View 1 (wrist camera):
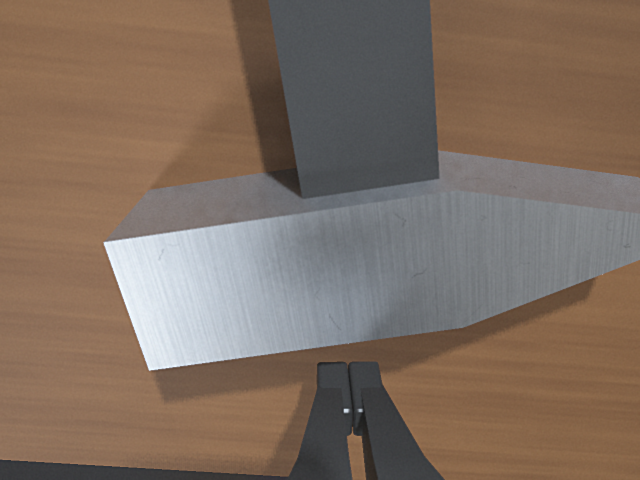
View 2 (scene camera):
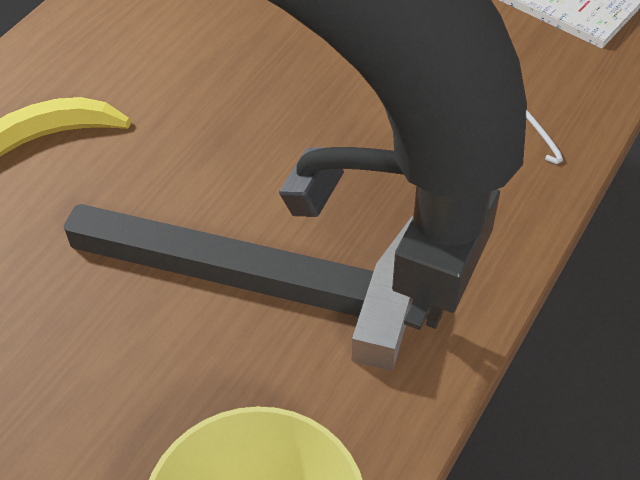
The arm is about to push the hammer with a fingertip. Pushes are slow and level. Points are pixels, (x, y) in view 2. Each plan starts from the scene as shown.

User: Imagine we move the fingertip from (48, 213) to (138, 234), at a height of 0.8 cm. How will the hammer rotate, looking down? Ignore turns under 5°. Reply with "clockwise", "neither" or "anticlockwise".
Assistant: neither

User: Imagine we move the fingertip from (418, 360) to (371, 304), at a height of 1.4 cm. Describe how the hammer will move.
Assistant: It slides, and turns clockwise by about 10° (seen from above).

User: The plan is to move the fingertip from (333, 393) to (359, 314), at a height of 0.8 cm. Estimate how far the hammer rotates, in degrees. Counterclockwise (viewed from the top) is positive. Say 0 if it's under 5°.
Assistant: 0
